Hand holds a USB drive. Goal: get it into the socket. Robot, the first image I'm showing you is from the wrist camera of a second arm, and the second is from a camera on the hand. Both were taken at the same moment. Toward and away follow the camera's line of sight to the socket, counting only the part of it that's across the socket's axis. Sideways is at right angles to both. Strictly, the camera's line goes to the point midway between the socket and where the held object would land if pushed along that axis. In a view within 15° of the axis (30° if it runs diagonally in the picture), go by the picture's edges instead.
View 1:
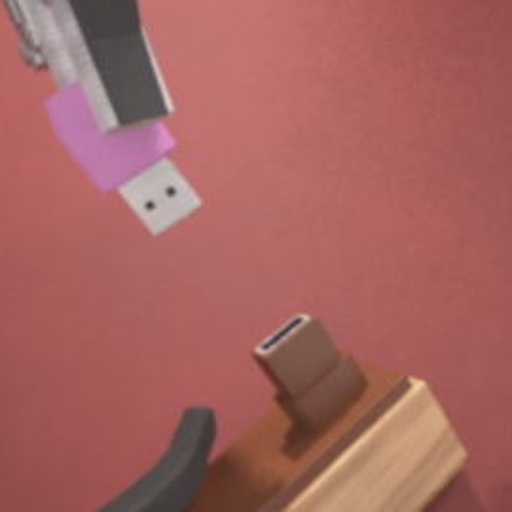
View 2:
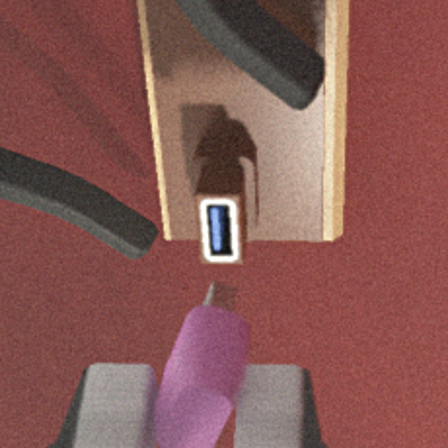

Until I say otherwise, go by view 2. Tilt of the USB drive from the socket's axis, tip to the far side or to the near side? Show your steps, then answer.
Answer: Tip at x=214, y=310
30 mm back along its center line: x=194, y=421
If it were straight, that would be at x=195, y=427
The difference has a component of 5.5 px to the near side
At about 4.97 px/mm, that's 5.5 / 4.97 = 1.1 mm
Its back end leans asin(1.1 / 30) = 2° that way, so its tip points to the far side
Final answer: Far side
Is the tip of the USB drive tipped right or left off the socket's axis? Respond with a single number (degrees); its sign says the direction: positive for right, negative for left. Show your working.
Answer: Tip at x=214, y=310
30 mm back along its center line: x=194, y=421
If it were straight, that would be at x=195, y=427
The difference has a component of 1.6 px left
At about 6.88 px/mm, that's 1.6 / 6.88 = 0.2 mm
Its back end leans asin(0.2 / 30) = 0° that way
Final answer: 0
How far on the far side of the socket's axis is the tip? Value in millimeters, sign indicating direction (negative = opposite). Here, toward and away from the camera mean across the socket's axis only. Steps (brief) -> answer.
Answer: View 2: tip at x=214, y=310, socket at x=219, y=231
View 1: tip at x=178, y=219, socket at x=282, y=333
Let g be the gap along the axis, d the offset away from view 2's camera, and s the offset to the right in view 2
s ≈ 1.4 mm
In view 2 it looks 13.7 mm out along the axis: 0.51 g + 0.86 d - 0.01 s = 13.7
In view 1 it looks 32.7 mm out along the axis: 0.94 g + 0.02 d + 0.33 s = 32.7
Solving: g = 34.4 mm, d = -4.4 mm
Final answer: -4.4
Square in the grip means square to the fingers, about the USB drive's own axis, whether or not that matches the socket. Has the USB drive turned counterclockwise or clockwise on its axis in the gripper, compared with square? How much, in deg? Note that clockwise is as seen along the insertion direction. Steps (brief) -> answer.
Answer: Across its tip, its midline runs from x=202, y=306 to x=226, y=314
Square in the fingers, that would run from x=201, y=310 to x=227, y=310
So it's rolled about 24° clockwise
Final answer: 24° clockwise
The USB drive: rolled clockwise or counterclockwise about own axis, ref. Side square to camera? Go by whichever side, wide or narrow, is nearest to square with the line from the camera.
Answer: Clockwise
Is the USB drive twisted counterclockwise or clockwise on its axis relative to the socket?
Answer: Clockwise
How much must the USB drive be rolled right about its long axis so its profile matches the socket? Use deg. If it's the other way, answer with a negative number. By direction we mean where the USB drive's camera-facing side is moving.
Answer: -24
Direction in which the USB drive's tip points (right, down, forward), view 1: [0.50, 0.74, 0.45]
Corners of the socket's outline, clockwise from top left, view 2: x=205, y=203, x=230, y=204, x=233, y=257, x=209, y=257
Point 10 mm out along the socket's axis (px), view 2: x=215, y=256
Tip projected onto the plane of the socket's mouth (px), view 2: x=229, y=214
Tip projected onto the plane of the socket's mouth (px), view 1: x=266, y=342
